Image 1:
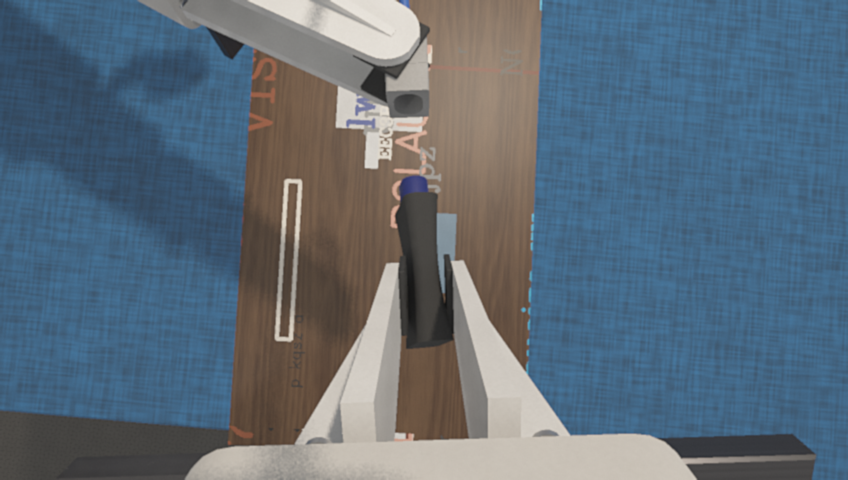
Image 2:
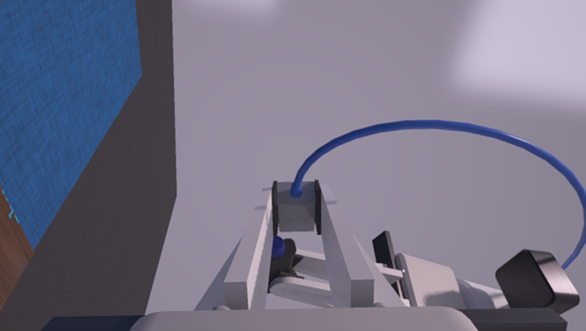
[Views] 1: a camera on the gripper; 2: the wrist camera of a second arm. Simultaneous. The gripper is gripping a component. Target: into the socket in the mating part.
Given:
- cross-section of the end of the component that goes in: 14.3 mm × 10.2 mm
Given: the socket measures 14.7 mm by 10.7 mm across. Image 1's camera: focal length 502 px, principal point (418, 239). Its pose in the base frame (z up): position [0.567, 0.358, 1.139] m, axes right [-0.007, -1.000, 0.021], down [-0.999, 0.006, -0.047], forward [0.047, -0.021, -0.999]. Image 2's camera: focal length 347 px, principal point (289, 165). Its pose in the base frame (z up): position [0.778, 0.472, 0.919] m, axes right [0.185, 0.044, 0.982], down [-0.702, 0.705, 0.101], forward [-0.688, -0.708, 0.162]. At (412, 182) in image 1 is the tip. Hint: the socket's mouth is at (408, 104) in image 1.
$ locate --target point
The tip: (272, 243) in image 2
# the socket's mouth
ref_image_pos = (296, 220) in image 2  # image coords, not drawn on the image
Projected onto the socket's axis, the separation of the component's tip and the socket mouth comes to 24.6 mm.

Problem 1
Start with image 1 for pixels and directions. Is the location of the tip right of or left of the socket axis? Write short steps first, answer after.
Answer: Tip at (412, 182), socket at (408, 104)
Gap along the axis ≈ 24.6 mm
Pushed straight in, it lands at (411, 124)
Its miss has a component of 1.9 px right
Scale that way ≈ 2.62 px/mm
Offset = 1.9 / 2.62 = 0.7 mm
Final answer: Right

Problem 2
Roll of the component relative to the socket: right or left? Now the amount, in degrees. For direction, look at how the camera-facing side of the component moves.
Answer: 13° right

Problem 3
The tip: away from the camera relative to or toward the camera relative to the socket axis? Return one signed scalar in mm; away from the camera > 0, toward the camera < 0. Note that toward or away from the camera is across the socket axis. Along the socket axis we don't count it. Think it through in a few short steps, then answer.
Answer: Image 1: tip at (412, 182), socket at (408, 104)
Image 2: tip at (272, 243), socket at (296, 220)
Let g be the gap along the axis, d the offset away from image 1's camera, and s the offset to the right in image 1
s ≈ 0.7 mm
In image 1 it looks 28.9 mm out along the axis: 0.86 g + 0.5 d = 28.9
In image 2 it looks -15.3 mm across the axis (right is positive): -1.0 d - 0.02 s = -15.3
Solving: g = 24.7 mm, d = 15.3 mm
Final answer: 15.3

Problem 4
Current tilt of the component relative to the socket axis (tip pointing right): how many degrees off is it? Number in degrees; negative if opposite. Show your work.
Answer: Tip at (412, 182)
50 mm back along its center line: (425, 312)
If it were straight, that would be at (417, 313)
The difference has a component of 8.5 px right
At about 2.8 px/mm, that's 8.5 / 2.8 = 3.0 mm
Its rear end leans asin(3.0 / 50) = 3° that way, so its tip points left
Final answer: -3

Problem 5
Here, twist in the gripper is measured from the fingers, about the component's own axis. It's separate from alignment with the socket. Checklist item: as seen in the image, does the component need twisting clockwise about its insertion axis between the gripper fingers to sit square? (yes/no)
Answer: No
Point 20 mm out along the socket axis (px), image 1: (410, 154)
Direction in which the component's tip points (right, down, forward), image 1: [-0.09, -0.96, 0.28]
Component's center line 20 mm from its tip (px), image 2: (274, 257)
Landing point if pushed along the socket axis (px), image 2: (269, 220)

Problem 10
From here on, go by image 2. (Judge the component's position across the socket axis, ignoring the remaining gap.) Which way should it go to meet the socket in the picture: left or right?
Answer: Right

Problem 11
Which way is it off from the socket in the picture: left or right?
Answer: Left
